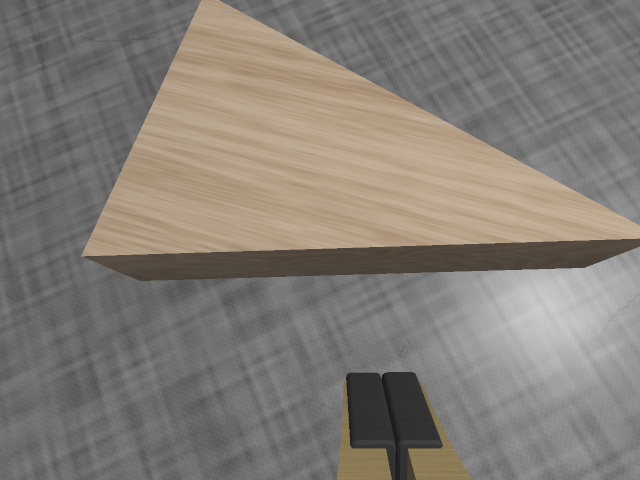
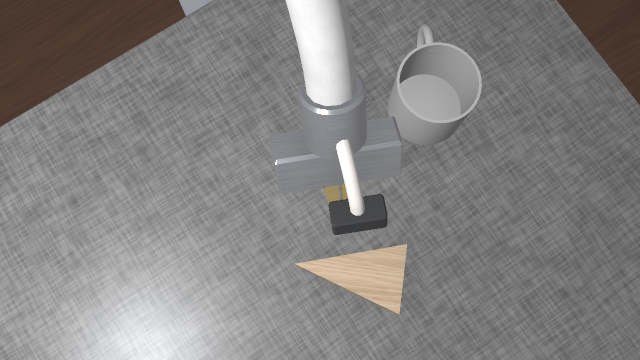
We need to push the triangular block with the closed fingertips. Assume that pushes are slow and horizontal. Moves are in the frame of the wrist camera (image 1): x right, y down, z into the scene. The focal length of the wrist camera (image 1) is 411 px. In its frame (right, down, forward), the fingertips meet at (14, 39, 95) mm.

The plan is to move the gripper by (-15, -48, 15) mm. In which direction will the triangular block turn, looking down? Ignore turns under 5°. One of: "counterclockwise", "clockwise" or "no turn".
no turn

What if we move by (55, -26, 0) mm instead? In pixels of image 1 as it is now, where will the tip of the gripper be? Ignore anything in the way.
(621, 298)

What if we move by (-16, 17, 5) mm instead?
(310, 472)

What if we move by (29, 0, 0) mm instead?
(504, 408)

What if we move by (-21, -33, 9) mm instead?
(292, 263)
